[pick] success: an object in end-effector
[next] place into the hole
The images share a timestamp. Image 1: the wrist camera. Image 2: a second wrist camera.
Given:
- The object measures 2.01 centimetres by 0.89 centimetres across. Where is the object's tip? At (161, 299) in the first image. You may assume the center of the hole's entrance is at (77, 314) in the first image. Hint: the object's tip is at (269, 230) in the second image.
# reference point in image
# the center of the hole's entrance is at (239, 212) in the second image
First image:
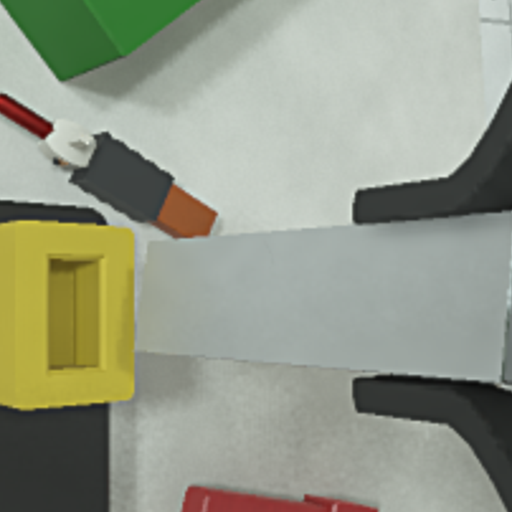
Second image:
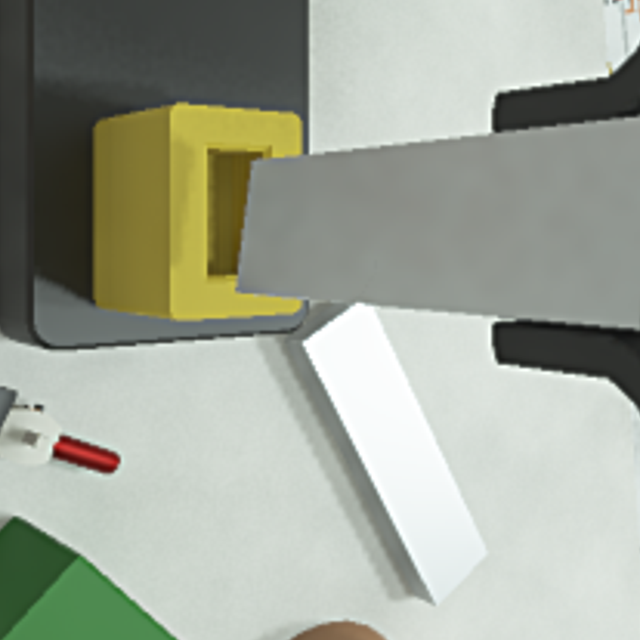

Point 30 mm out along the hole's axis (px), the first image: (156, 316)
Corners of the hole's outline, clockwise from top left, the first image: (51, 258), (102, 260), (102, 367), (51, 370)
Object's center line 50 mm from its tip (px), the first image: (349, 300)
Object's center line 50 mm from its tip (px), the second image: (476, 228)
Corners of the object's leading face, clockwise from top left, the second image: (251, 160), (302, 171), (286, 298), (234, 292)
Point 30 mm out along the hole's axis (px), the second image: (335, 210)
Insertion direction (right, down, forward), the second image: [-0.68, 0.00, 0.73]
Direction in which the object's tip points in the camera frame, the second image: [-0.66, 0.00, 0.75]
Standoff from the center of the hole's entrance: 0.0212 m
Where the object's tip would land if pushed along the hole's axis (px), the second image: (205, 230)
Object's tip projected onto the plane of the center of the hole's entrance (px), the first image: (106, 299)
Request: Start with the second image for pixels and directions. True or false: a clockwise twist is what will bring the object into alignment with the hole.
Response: False
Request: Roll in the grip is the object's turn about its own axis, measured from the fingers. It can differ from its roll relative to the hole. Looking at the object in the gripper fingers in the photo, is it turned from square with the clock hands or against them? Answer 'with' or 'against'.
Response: with
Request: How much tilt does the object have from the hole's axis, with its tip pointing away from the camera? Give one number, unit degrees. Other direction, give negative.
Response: 1
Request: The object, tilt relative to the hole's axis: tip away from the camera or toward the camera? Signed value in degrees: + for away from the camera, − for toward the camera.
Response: 1
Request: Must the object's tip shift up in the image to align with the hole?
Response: Yes
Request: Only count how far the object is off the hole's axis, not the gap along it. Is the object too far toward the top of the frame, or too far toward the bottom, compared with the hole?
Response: Too far toward the bottom
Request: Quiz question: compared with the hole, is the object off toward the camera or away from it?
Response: Toward it
